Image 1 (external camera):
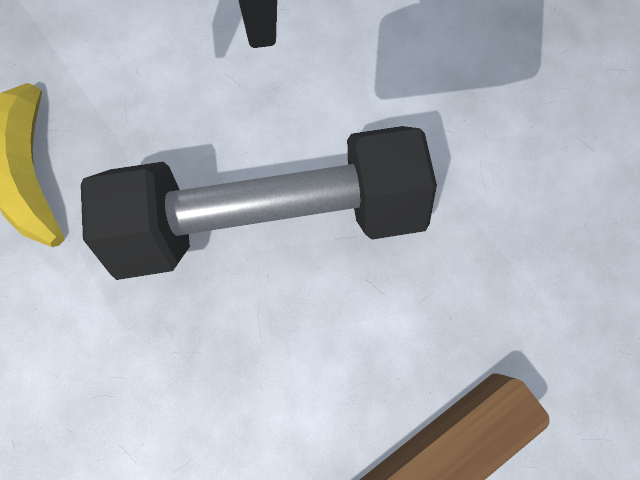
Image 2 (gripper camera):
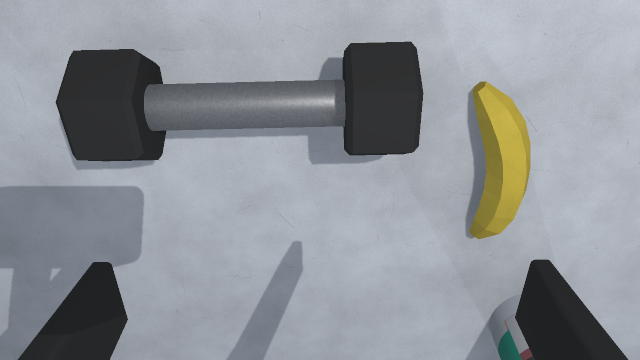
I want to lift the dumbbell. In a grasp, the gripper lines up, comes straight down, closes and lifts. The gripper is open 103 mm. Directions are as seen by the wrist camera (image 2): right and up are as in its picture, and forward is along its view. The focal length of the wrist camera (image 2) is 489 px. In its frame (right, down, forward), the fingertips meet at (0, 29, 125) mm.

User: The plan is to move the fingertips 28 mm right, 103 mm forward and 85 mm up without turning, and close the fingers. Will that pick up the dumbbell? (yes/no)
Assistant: no

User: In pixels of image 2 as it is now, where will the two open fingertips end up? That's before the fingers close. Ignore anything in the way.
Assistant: (270, 59) and (490, 58)

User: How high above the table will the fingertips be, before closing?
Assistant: 40 mm

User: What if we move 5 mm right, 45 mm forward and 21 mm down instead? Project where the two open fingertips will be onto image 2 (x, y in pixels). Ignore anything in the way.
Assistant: (186, 323) and (482, 322)

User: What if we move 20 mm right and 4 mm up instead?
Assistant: (197, 278) and (599, 276)

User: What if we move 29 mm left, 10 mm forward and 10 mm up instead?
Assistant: (30, 247) and (401, 245)
